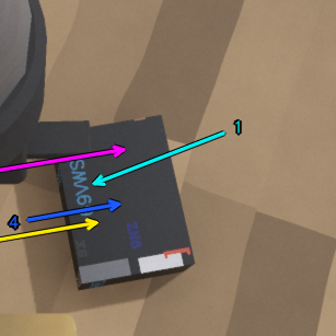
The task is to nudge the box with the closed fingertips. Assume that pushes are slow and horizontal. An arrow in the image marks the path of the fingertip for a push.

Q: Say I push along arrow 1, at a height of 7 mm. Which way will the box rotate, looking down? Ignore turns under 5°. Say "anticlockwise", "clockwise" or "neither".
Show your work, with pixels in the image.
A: The push goes from (223, 133) to (94, 183).
In the image, it goes mostly left.
The center of mass is at (119, 203). Projected to the push's height, it's at (117, 207).
The push's line passes above the center of mass.
Pushing left, above the center of mass, turns it counterclockwise.
Answer: anticlockwise
